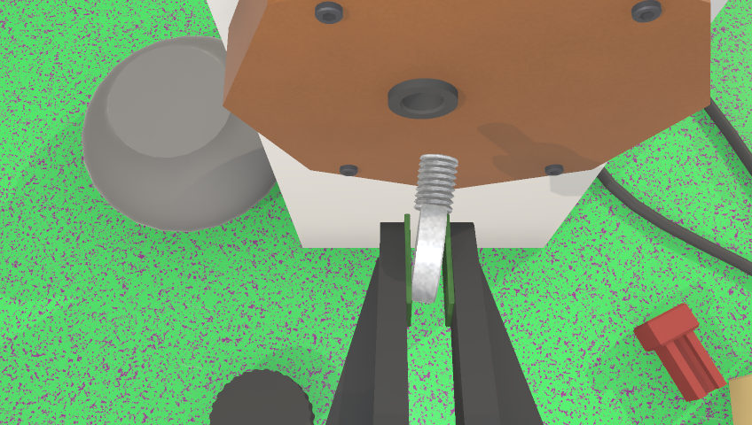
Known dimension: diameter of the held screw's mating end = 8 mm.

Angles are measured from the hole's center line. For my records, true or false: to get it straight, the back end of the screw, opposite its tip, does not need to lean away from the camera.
True
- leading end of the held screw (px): x=439, y=158
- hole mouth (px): x=422, y=103
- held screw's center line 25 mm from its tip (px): x=423, y=281
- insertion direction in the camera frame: [0.00, -0.95, 0.32]
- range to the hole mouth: 15.3 cm
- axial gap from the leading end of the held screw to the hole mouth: 12.1 mm
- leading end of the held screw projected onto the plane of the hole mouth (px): x=437, y=104
